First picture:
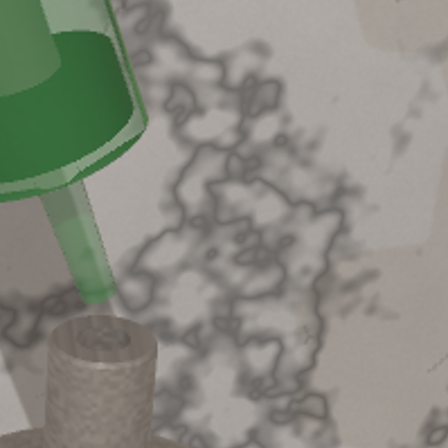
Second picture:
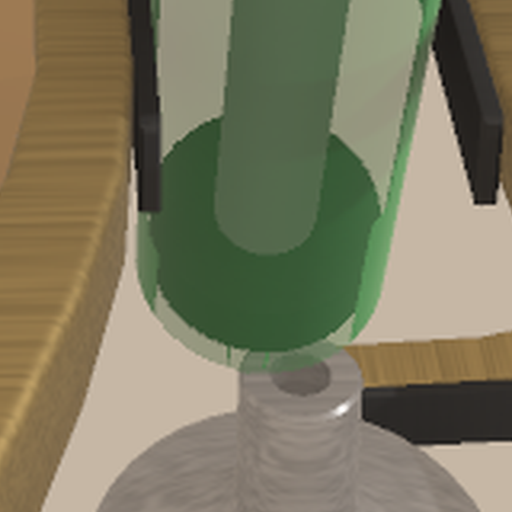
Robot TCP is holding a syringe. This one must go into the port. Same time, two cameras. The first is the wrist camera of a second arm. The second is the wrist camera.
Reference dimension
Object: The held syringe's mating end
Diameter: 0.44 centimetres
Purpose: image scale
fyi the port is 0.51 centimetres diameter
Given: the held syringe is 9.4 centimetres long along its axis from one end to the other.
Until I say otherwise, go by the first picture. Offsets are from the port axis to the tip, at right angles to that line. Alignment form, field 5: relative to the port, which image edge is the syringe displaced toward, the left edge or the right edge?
Left edge

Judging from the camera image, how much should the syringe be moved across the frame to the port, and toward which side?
0.6 mm toward the right

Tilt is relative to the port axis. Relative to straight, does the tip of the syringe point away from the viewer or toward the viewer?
away

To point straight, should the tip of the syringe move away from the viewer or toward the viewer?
toward

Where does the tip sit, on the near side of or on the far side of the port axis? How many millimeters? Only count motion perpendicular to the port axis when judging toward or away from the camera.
4.4 mm to the far side

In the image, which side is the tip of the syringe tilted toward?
Right

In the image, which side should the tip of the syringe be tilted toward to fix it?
Left
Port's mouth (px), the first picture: (103, 338)
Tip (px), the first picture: (99, 294)
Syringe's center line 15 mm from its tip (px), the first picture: (49, 157)
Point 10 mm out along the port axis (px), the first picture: (109, 242)
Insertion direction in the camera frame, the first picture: [-0.01, 0.87, 0.49]
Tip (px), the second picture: (247, 354)
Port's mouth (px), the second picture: (300, 374)
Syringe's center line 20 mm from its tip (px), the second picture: (262, 231)
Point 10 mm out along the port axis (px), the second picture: (304, 280)
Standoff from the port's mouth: 2.4 mm
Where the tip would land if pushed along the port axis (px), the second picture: (247, 376)
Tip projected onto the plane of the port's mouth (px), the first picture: (98, 316)
